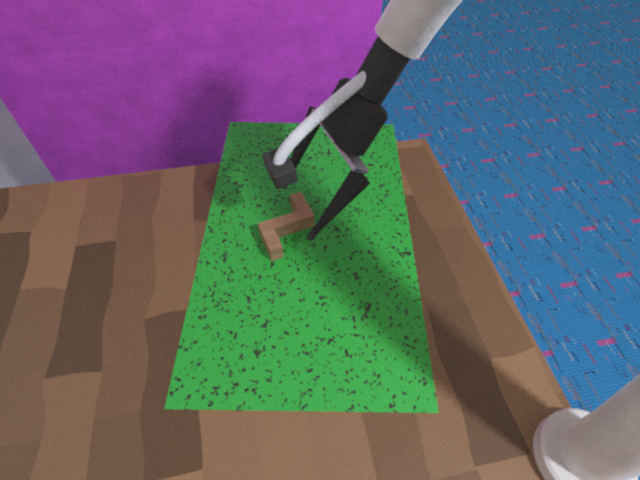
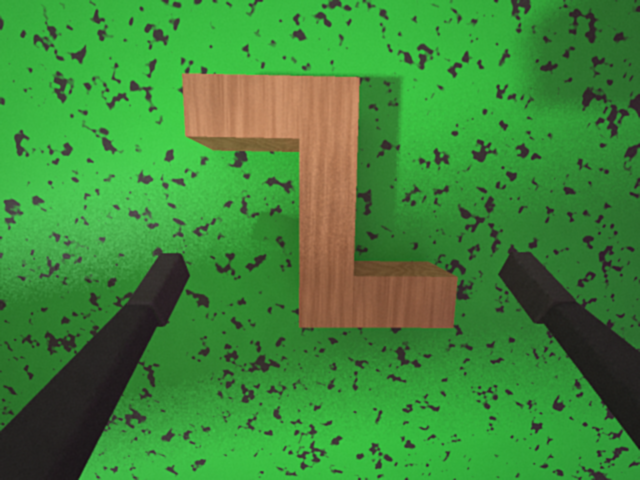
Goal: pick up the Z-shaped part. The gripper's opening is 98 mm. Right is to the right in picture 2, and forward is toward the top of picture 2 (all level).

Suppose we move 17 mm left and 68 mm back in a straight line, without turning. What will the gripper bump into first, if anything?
Nothing
